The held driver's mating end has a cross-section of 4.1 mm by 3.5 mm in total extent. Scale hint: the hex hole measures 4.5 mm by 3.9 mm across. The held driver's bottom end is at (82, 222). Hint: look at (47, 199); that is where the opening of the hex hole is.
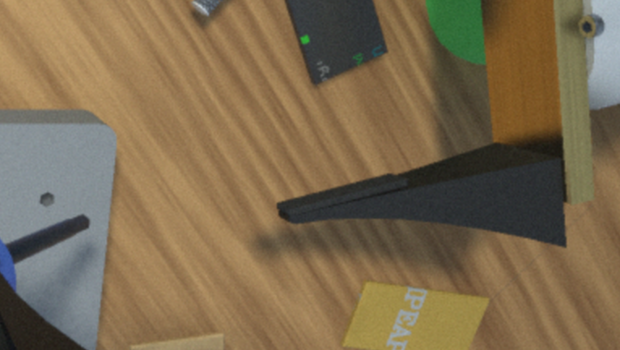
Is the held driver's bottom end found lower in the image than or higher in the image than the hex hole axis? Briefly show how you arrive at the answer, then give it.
Tip at (82, 222), hex hole at (47, 199)
Gap along the axis ≈ 35.1 mm
Pushed straight in, it lands at (48, 177)
Its miss has a component of 22.2 px up in the image
Scale that way ≈ 3.47 px/mm
Offset = 22.2 / 3.47 = 6.4 mm
Answer: Higher

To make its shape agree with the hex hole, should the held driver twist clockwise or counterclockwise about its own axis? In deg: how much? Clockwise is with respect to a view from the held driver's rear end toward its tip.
0 degrees

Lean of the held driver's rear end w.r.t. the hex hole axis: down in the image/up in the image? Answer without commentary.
Up

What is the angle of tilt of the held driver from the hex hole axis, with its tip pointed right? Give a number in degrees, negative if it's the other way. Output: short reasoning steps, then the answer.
Tip at (82, 222)
30 mm back along its center line: (38, 241)
If it were straight, that would be at (122, 275)
The difference has a component of 79.0 px left
At about 5.02 px/mm, that's 79.0 / 5.02 = 15.7 mm
Its rear end leans asin(15.7 / 30) = 32° that way, so its tip points right
Answer: 32
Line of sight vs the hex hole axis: 23 degrees
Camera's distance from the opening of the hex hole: 22.9 cm
